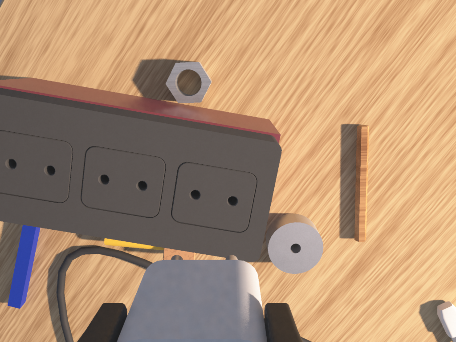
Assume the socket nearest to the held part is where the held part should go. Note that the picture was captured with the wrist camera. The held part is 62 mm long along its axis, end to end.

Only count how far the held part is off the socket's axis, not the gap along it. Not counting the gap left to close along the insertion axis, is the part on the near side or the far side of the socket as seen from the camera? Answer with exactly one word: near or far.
far
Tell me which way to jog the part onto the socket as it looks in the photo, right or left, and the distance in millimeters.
Right, 1.0 millimeters
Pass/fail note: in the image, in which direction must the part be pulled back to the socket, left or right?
Right
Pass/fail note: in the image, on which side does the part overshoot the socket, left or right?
Left
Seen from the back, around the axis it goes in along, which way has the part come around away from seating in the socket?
Counterclockwise
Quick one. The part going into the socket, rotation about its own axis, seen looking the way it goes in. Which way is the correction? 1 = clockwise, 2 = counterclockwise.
1
